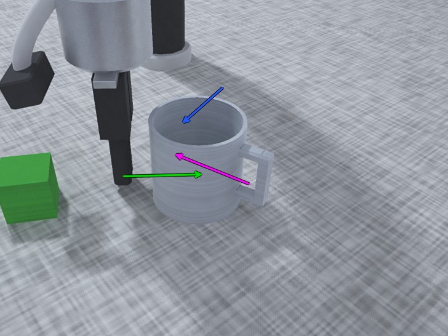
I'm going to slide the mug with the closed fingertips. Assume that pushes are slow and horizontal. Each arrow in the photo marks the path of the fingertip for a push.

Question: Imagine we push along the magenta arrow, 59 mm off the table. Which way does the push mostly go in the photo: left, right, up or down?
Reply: left

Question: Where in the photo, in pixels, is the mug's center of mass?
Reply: (202, 167)

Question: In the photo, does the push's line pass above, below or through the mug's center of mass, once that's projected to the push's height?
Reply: Below it

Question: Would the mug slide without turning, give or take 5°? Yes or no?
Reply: No
